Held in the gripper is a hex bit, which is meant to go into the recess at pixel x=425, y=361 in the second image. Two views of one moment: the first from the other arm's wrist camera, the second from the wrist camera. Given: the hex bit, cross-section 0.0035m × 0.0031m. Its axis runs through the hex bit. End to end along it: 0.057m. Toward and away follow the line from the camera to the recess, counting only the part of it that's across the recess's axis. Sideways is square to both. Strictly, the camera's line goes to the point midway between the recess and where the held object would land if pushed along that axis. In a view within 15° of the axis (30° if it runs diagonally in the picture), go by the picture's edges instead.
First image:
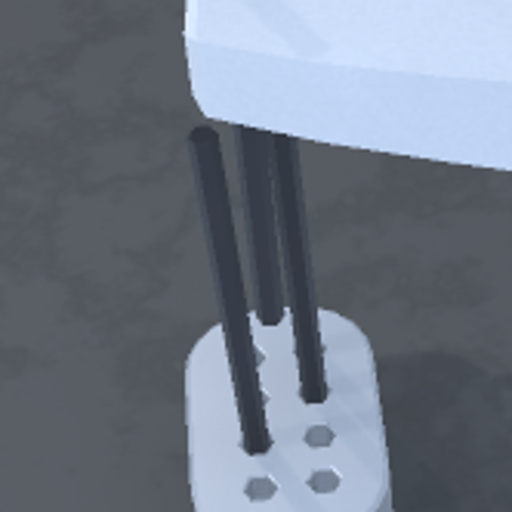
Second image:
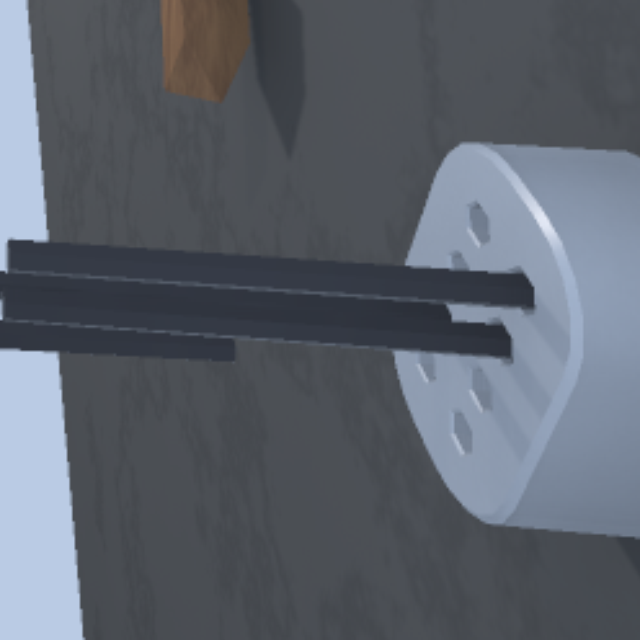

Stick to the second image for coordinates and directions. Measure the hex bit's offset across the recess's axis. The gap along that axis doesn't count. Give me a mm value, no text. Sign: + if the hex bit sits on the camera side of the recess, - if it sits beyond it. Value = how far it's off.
7.5
